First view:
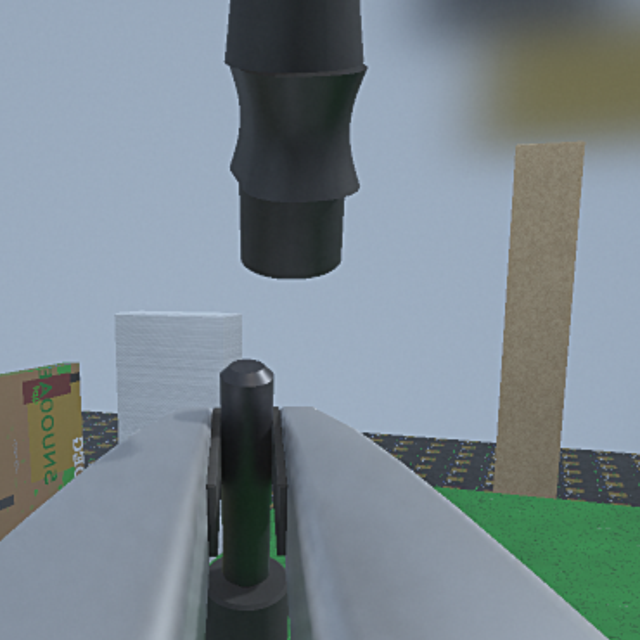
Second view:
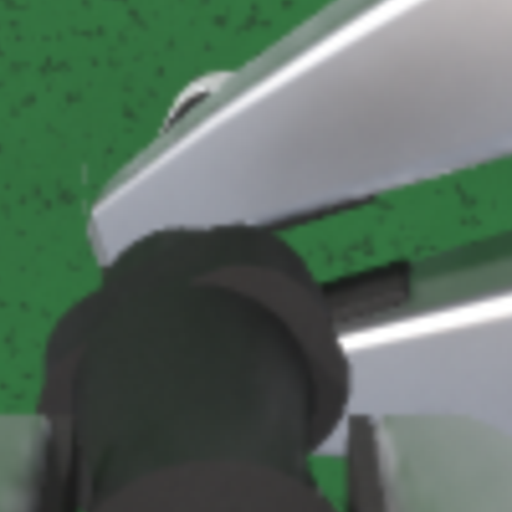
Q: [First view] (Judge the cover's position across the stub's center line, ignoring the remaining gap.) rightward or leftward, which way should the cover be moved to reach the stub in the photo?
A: leftward
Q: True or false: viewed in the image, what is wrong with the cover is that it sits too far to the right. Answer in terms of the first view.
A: True
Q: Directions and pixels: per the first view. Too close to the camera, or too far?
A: Too close.
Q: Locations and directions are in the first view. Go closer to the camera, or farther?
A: Farther.
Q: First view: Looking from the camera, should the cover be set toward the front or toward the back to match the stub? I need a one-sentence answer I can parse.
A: It should be set toward the back.
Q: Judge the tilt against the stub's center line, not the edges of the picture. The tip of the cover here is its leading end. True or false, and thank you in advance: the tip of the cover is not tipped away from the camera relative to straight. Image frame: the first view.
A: False
